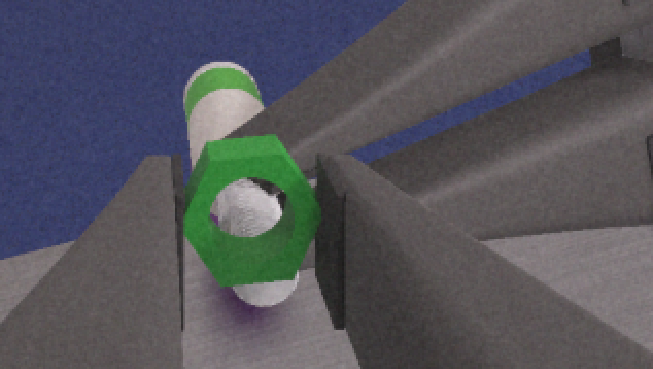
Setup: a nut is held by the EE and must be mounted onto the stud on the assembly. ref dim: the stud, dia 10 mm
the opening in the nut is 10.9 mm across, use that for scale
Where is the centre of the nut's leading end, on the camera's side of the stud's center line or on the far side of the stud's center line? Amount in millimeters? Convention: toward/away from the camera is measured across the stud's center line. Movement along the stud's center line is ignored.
12 mm to the camera's side
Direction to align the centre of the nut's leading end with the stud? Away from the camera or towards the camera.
away
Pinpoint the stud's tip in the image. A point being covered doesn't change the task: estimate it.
x=264, y=272
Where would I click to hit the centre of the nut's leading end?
x=245, y=196
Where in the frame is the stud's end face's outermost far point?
x=272, y=306
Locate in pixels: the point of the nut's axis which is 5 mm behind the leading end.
x=249, y=210
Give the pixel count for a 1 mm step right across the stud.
7.3
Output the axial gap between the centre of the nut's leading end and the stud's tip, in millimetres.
2
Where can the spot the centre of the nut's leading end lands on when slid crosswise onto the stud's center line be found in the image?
x=265, y=279
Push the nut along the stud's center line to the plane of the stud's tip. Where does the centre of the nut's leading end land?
x=244, y=190
